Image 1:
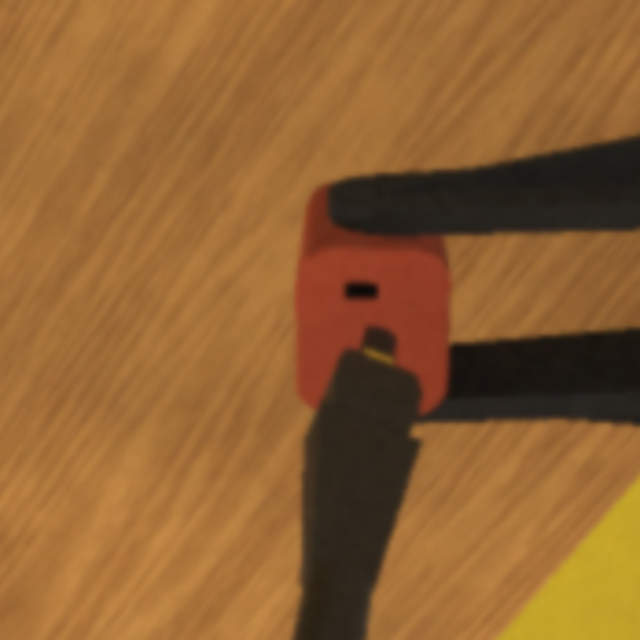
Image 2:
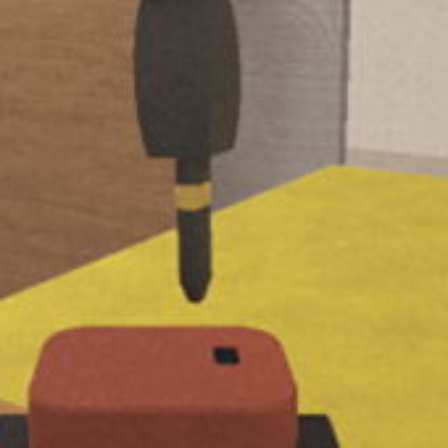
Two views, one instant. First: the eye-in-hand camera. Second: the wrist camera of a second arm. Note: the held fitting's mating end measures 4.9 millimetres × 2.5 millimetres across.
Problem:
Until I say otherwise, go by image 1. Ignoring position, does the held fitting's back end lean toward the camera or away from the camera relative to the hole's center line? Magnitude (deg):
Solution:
away, 2°

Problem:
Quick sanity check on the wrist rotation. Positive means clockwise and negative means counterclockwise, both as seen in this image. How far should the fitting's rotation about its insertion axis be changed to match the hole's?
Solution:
-20°

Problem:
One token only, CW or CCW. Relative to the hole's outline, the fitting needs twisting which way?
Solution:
CCW

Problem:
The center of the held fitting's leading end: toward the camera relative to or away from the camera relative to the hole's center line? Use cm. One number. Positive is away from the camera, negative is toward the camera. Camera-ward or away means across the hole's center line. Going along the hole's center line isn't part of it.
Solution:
0.4

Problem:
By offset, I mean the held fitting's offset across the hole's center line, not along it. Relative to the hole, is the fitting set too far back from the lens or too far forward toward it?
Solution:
Too far back from the lens, 4 mm.

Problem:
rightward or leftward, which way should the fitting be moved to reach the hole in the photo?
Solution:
leftward

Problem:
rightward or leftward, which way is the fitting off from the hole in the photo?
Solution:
rightward

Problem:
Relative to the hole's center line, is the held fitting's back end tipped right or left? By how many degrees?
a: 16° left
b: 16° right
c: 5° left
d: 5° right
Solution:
c

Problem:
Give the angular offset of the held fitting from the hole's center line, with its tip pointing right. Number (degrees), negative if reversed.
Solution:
5

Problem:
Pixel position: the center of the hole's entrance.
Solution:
[361, 290]

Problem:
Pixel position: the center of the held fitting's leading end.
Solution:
[380, 330]

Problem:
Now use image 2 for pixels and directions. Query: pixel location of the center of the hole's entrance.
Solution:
[226, 355]

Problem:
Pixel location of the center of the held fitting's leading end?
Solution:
[196, 300]

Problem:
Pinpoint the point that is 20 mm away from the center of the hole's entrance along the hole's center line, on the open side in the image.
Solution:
[228, 180]

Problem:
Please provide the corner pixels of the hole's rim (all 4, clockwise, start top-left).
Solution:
[212, 346], [237, 346], [241, 364], [215, 364]

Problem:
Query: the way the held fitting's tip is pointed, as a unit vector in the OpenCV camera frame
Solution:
[0.03, 1.00, 0.06]

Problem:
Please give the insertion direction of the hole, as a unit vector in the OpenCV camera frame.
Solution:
[0.00, 0.99, 0.14]

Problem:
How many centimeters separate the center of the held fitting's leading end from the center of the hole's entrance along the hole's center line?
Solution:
0.7 cm

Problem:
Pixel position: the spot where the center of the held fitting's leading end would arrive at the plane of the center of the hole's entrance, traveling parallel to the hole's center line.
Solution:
[196, 365]

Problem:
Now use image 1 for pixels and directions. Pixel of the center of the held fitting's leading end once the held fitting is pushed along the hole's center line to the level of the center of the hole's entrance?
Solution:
[380, 312]

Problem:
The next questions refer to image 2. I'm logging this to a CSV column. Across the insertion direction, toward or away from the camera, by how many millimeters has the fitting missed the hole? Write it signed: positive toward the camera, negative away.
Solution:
3

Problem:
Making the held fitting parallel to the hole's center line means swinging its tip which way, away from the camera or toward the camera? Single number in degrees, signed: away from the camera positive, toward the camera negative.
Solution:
4
